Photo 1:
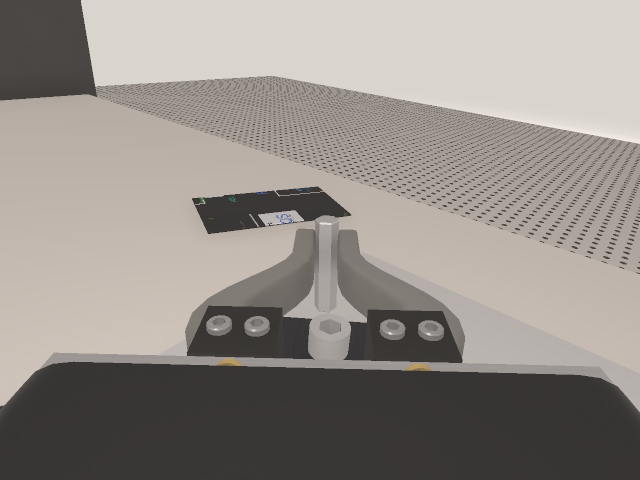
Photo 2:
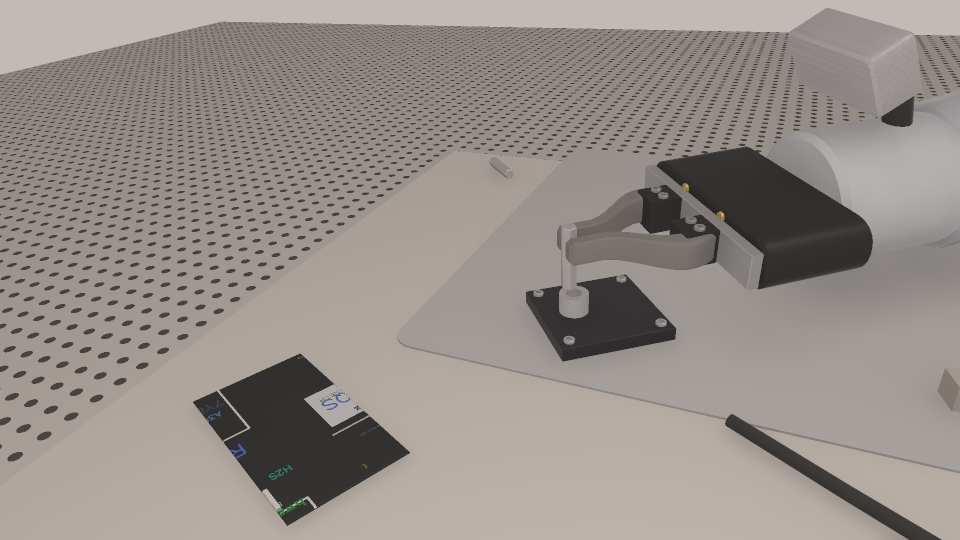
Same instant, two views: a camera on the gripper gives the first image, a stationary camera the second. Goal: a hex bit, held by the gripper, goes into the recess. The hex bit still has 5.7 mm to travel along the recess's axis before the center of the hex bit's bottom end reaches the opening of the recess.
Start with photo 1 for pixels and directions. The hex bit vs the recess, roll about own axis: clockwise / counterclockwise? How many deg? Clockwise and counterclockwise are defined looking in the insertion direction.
Counterclockwise, 22 degrees

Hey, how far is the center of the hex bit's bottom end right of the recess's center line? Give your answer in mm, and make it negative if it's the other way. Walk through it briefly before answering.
Tip at [325, 307], recess at [330, 326]
Gap along the axis ≈ 5.7 mm
Pushed straight in, it lands at [324, 319]
Its miss has a component of 6.9 px left
Scale that way ≈ 2.71 px/mm
Offset = 6.9 / 2.71 = 2.5 mm
Answer: -2.5

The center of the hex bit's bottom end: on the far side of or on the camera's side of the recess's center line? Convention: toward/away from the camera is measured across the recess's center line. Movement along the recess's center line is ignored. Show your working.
Photo 1: tip at [325, 307], recess at [330, 326]
Photo 2: tip at [568, 286], recess at [574, 292]
Let g be the gap along the axis, d the offset away from photo 1's camera, and s the offset to the right in photo 1
s ≈ -2.5 mm
In photo 1 it looks 6.7 mm out along the axis: 0.78 g + 0.63 d + 0.01 s = 6.7
In photo 2 it looks -2.7 mm across the axis (right is positive): -0.95 d - 0.31 s = -2.7
Solving: g = 5.7 mm, d = 3.7 mm
Answer: Far side

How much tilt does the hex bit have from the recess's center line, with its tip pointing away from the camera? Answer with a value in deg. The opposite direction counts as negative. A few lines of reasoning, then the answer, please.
Tip at [325, 307]
30 mm back along its center line: [326, 232]
If it were straight, that would be at [332, 234]
The difference has a component of 1.2 px away from the camera
At about 1.34 px/mm, that's 1.2 / 1.34 = 0.9 mm
Its top leans asin(0.9 / 30) = 2° that way, so its tip points towards the camera
Answer: -2

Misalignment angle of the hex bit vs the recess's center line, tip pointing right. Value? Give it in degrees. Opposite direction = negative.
3
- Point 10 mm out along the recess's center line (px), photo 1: [332, 304]
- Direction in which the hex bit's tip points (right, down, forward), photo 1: [-0.01, 0.90, 0.43]
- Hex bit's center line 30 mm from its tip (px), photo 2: [568, 235]
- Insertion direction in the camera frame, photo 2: [0.05, 0.88, 0.48]
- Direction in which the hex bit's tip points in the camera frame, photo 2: [0.07, 0.84, 0.53]
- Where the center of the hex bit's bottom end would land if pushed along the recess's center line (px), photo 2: [568, 296]
